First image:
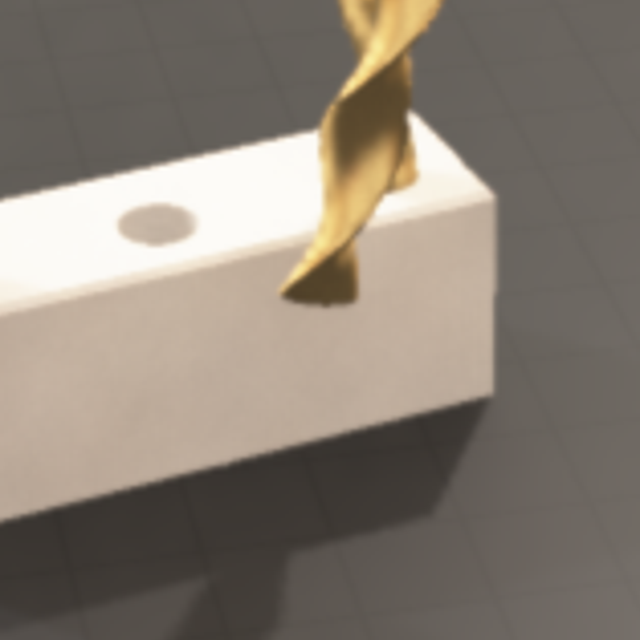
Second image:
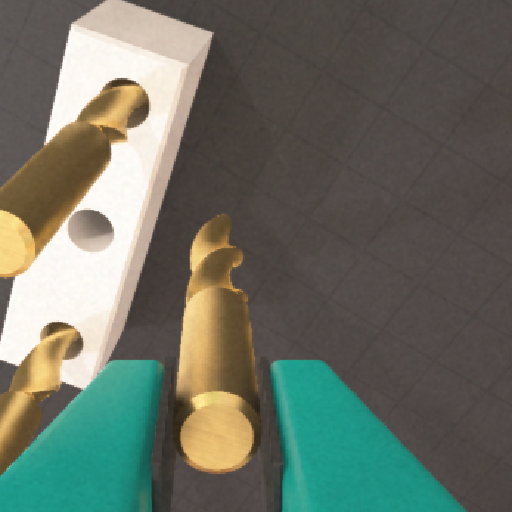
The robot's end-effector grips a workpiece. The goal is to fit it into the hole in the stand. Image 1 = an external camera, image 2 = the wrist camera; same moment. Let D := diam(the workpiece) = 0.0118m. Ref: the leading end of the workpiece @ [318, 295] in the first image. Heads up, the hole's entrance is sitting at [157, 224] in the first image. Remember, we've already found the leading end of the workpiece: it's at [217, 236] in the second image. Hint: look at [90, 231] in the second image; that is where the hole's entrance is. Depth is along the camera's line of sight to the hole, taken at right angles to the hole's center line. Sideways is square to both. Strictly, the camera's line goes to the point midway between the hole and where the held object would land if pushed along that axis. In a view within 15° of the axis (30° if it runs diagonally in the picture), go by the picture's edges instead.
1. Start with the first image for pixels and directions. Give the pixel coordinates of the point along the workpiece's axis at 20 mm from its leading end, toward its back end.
[353, 172]

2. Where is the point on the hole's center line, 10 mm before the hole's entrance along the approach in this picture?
[156, 163]

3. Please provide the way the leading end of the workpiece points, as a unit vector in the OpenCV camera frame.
[-0.22, 0.88, 0.41]

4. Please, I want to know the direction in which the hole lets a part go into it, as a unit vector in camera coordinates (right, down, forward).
[0.02, 0.91, 0.42]

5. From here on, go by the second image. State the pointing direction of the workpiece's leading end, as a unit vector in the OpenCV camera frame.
[0.00, -0.29, 0.96]

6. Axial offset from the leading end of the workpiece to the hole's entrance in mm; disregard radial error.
2.4 mm

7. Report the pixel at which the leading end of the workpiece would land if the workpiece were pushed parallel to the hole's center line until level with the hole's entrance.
[218, 232]

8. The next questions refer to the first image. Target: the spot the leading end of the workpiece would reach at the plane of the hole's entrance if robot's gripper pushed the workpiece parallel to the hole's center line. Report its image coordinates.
[318, 310]

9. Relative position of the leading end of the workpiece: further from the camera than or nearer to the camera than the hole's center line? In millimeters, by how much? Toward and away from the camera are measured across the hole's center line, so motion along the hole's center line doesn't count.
Nearer, 23.8 mm

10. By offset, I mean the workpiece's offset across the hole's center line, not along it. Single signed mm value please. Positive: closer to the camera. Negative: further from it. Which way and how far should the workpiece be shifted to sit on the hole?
-23.8

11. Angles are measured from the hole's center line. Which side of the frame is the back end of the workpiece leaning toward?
Right

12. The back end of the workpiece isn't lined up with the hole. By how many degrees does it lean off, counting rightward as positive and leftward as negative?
+14°

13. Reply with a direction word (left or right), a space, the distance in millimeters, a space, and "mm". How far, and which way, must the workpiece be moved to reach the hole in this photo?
left 22.2 mm

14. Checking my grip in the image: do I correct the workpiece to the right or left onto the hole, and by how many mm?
Left, 22.2 mm

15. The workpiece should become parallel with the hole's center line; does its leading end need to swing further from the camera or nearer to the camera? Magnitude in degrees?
0°

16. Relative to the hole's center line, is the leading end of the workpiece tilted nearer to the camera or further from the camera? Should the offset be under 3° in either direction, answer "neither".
neither

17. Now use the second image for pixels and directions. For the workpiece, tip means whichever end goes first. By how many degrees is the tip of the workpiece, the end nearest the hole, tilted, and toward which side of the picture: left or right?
3° to the left

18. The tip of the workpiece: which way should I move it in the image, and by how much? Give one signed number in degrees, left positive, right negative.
-3°
